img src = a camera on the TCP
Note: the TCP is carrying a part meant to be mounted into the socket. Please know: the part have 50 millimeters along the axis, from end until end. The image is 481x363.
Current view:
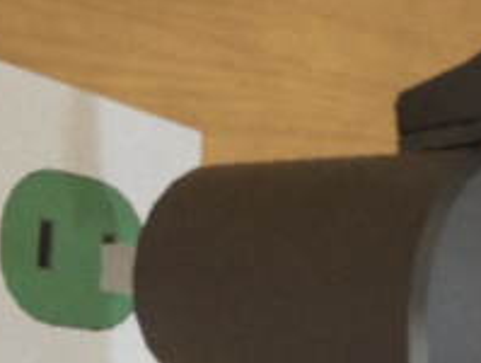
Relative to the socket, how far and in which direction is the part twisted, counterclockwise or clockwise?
It's twisted 8° counterclockwise.
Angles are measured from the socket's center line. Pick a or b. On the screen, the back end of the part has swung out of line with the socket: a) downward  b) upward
a
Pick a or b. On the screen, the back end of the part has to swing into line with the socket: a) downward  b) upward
b
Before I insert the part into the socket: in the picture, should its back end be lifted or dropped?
Lifted
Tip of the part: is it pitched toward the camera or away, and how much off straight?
Away, 6°
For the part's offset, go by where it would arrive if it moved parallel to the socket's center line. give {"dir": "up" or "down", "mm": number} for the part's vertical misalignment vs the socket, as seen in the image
{"dir": "down", "mm": 3.5}
